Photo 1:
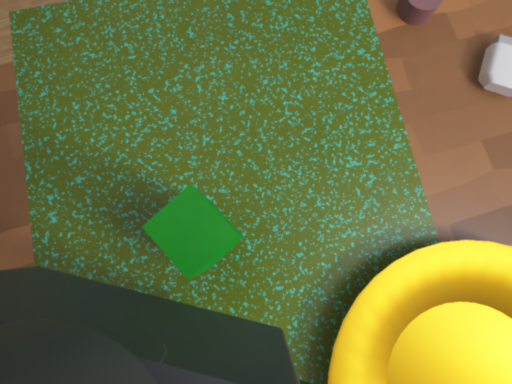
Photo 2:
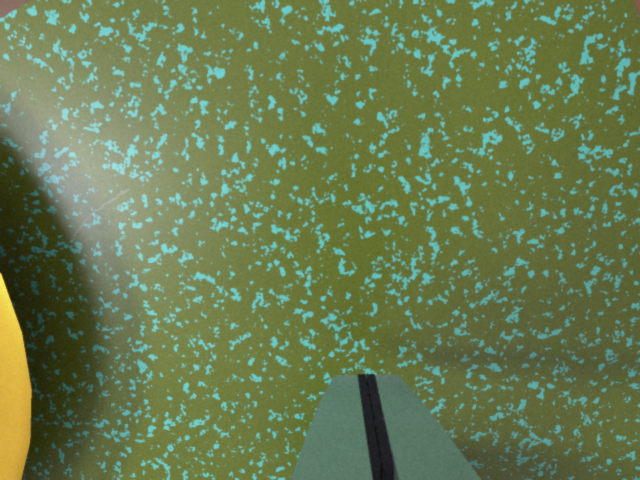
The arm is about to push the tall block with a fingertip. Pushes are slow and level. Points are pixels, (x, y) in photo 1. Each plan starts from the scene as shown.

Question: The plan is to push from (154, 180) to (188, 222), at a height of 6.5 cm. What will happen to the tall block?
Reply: It starts to tip over.

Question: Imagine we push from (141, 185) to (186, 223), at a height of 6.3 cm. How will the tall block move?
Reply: It starts to tip over.
